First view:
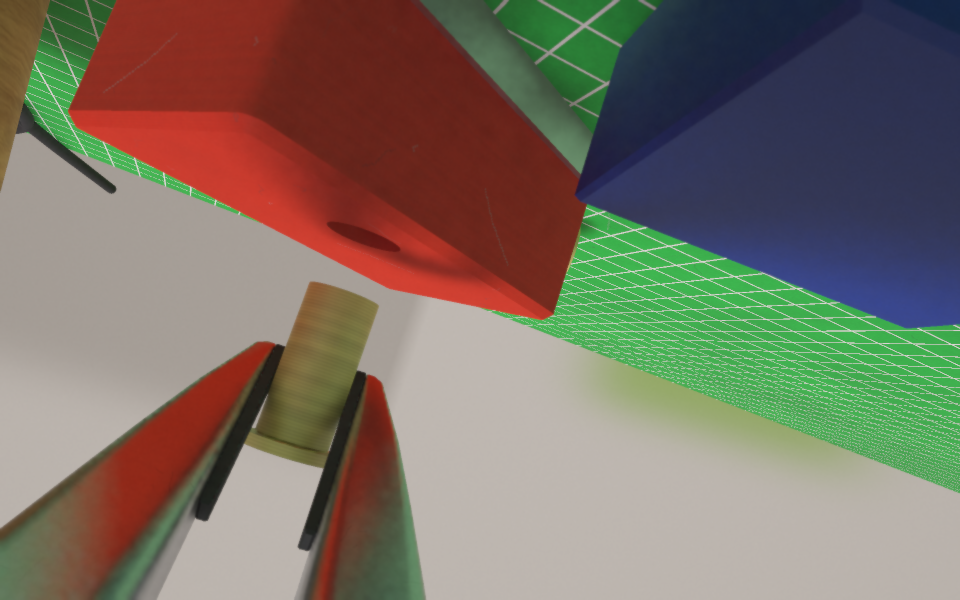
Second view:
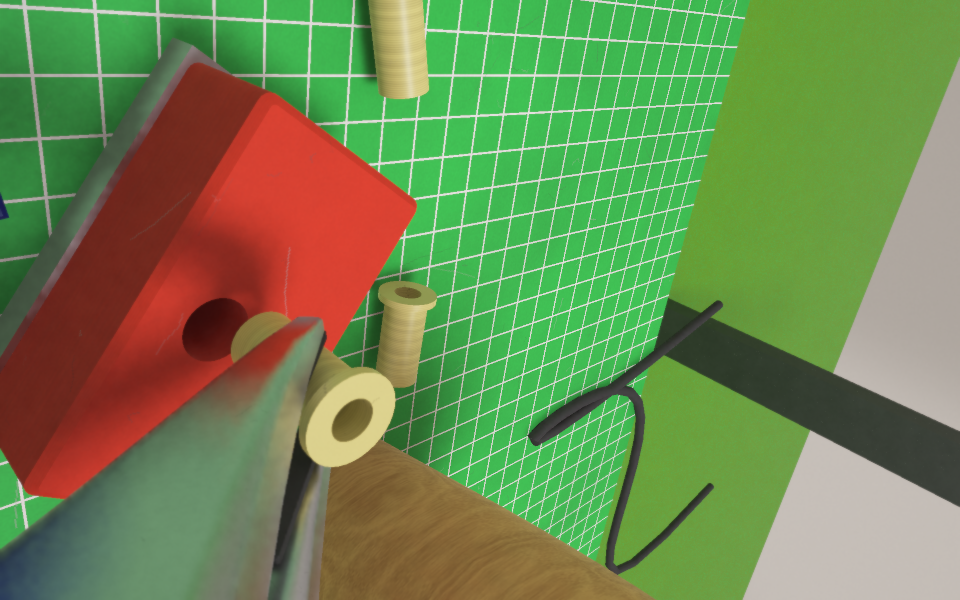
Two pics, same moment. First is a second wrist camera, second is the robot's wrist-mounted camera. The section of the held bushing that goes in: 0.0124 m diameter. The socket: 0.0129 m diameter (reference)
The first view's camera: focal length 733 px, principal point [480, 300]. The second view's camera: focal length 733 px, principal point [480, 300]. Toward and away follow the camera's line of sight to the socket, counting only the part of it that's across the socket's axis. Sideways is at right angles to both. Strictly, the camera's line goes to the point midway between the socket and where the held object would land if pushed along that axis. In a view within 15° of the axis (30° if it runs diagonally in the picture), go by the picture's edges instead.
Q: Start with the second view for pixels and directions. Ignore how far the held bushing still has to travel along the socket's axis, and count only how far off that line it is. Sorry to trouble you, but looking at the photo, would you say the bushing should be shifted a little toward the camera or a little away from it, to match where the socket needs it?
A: toward
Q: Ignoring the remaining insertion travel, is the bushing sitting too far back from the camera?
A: Yes.
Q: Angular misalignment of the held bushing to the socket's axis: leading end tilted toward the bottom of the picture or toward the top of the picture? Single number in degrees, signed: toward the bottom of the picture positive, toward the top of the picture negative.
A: -1
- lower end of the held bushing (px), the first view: [344, 294]
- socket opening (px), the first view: [363, 237]
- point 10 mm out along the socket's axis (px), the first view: [343, 293]
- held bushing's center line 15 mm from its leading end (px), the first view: [314, 378]
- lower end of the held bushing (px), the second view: [263, 343]
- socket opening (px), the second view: [216, 330]
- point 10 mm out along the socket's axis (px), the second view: [243, 353]
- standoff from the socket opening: 10 mm
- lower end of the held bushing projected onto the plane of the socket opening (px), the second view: [236, 321]
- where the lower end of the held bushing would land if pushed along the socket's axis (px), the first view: [363, 241]
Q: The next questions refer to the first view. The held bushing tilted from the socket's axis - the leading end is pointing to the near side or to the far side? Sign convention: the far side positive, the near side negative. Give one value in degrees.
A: +1
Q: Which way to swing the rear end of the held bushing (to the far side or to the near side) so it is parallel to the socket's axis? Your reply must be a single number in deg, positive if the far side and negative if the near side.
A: +1
